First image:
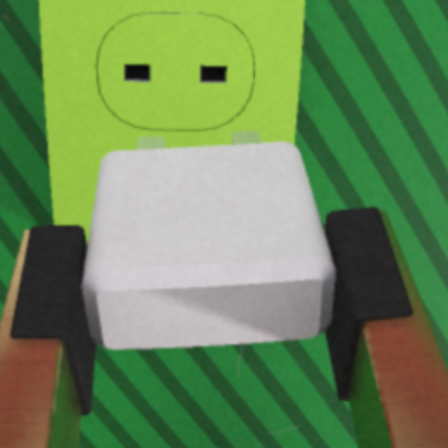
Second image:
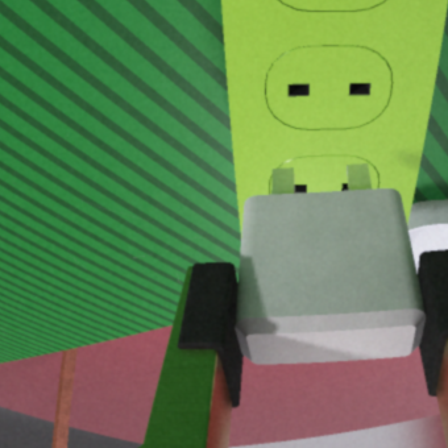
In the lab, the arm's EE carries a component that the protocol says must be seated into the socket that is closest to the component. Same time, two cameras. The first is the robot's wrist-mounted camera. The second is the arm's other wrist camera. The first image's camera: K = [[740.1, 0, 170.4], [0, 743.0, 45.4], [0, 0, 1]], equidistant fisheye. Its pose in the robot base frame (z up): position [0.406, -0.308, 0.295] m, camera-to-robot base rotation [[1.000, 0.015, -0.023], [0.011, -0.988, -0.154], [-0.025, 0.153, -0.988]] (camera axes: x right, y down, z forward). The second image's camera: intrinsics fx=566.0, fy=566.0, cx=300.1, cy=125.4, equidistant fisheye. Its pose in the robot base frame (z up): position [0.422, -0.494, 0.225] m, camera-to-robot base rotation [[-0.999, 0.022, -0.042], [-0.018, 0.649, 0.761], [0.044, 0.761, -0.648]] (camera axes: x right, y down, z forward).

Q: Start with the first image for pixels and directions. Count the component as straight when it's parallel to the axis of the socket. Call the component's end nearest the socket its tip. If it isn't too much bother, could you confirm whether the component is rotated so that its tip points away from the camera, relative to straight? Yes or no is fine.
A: No
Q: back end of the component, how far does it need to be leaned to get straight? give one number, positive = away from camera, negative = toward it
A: -2°
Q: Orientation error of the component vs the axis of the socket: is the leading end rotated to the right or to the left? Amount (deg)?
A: 2° left
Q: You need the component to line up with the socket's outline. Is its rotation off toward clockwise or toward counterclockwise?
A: It's off toward counterclockwise.
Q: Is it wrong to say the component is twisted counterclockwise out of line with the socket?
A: No
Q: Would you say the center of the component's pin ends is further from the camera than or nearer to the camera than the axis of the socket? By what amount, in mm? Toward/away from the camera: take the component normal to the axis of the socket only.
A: 0.2 mm nearer
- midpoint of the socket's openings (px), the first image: (175, 73)
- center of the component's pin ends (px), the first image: (198, 140)
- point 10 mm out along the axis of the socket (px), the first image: (174, 87)
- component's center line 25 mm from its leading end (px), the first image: (202, 199)
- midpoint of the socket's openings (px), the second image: (329, 89)
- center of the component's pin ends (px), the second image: (320, 170)
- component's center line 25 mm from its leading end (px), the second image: (324, 231)
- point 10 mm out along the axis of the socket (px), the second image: (331, 106)
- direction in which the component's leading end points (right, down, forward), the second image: [-0.02, -0.60, 0.80]
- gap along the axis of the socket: 41.8 mm
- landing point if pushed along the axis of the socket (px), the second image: (311, 90)
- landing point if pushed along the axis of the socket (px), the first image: (197, 73)
